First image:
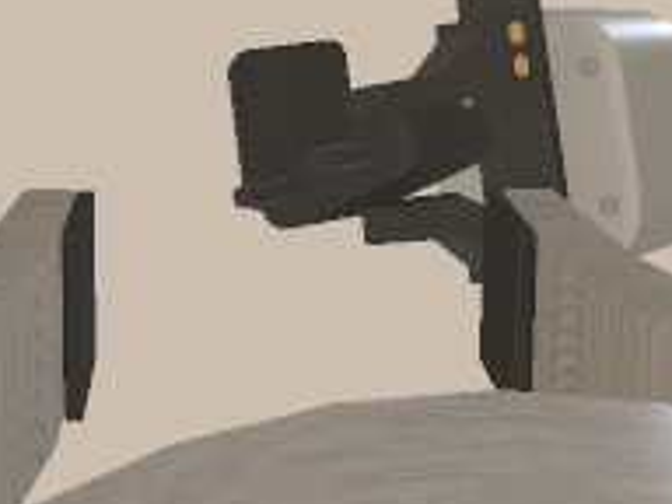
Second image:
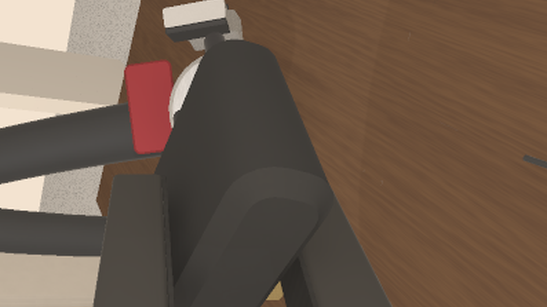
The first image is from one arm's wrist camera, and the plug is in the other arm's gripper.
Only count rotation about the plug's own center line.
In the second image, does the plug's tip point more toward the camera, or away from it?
away

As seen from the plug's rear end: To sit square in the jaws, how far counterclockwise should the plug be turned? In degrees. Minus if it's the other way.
16

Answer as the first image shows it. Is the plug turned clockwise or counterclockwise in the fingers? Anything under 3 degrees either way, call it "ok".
counterclockwise
